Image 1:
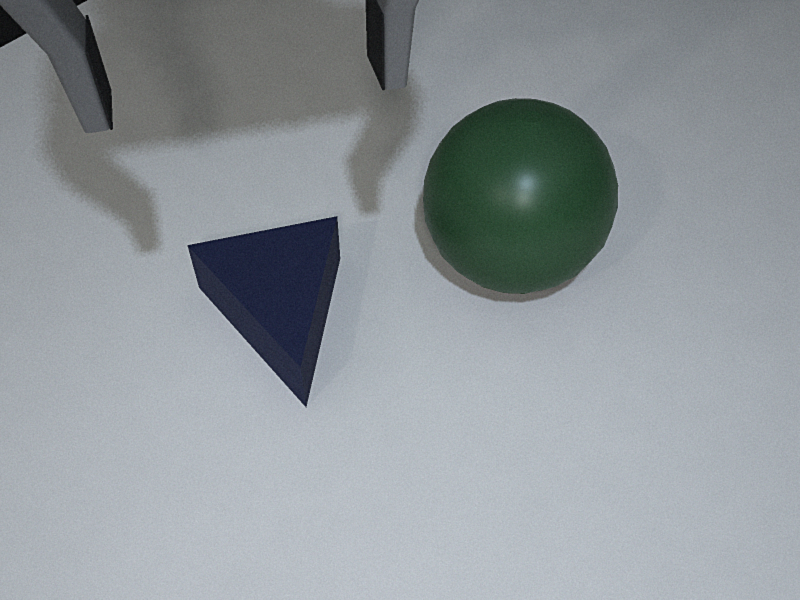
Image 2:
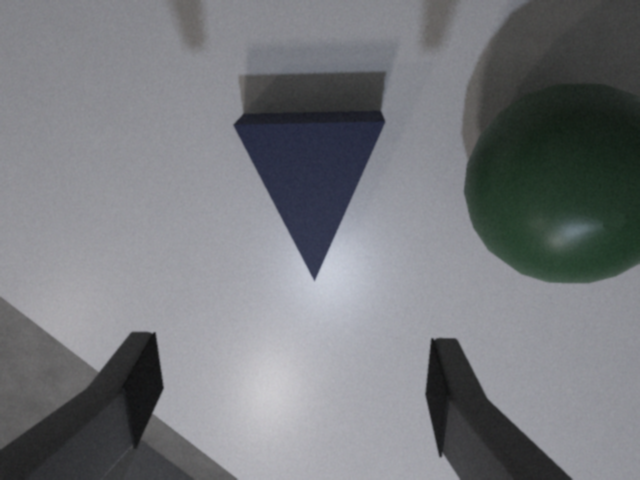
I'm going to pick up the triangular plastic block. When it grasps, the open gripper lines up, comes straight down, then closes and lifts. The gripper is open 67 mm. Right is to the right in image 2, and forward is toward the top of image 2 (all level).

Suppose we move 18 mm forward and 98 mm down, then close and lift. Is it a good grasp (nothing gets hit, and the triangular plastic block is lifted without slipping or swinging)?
Yes.

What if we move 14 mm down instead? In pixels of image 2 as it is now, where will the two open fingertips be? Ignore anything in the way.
(176, 329) and (419, 334)

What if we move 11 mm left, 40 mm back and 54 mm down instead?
(187, 361) and (365, 364)

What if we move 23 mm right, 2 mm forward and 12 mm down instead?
(258, 330) and (509, 335)

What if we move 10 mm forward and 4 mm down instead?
(161, 317) and (429, 323)

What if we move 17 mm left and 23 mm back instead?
(107, 430) and (355, 437)

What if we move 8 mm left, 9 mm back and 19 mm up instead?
(105, 443) and (403, 451)

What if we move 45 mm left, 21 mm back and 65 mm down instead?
(104, 300) and (278, 303)
